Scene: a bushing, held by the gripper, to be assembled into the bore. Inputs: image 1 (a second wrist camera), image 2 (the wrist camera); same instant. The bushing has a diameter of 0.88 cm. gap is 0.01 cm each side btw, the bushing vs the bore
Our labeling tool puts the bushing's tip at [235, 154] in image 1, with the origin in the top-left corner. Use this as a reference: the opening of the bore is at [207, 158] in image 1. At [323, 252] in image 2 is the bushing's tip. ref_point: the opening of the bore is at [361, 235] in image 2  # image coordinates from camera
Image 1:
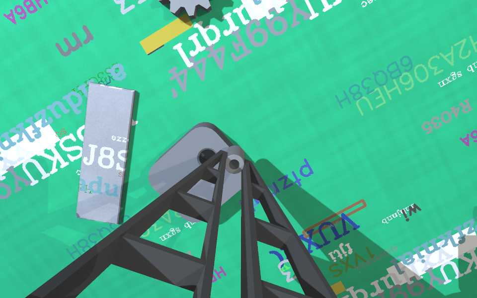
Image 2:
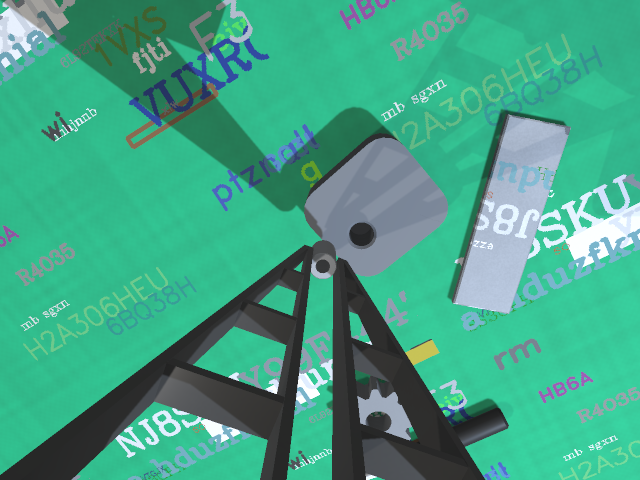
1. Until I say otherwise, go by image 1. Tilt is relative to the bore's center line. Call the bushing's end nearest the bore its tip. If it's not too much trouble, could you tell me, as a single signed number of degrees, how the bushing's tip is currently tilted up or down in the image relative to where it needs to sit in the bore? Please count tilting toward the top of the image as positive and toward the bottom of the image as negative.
+2.7°
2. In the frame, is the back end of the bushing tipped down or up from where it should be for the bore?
down
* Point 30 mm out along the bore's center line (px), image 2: [365, 263]
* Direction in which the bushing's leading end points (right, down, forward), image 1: [0.01, -0.26, 0.96]
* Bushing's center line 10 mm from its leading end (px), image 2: [322, 260]
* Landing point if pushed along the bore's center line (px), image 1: [234, 150]
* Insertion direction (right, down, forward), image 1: [-0.02, -0.22, 0.98]
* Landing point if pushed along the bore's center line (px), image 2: [324, 245]
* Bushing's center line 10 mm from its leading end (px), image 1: [234, 160]
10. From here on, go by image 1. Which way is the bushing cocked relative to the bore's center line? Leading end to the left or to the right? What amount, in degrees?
Right, 1.5 degrees
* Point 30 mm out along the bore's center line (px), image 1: [202, 175]
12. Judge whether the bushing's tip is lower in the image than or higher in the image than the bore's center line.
Higher
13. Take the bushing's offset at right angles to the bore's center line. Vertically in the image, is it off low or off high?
High
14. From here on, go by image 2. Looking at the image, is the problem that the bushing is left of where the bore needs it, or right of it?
It's left of it.
